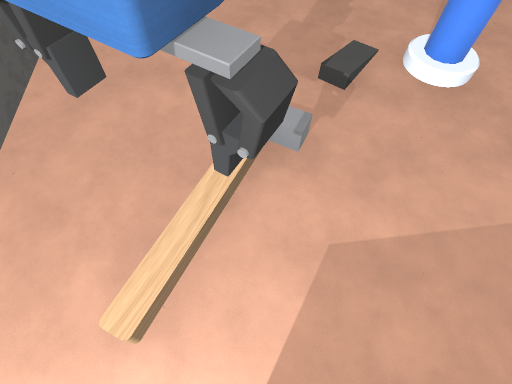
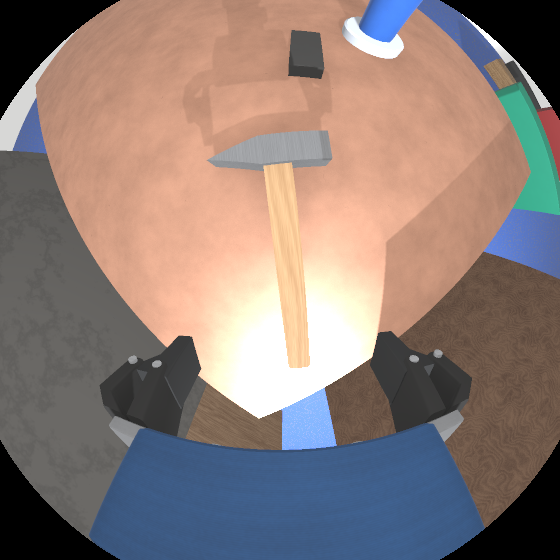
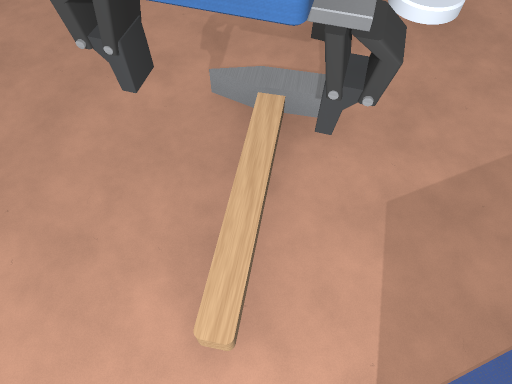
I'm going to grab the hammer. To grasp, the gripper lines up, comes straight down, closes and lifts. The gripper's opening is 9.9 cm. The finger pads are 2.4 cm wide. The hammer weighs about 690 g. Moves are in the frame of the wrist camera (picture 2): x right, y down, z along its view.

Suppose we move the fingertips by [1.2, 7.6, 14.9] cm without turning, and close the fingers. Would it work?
No
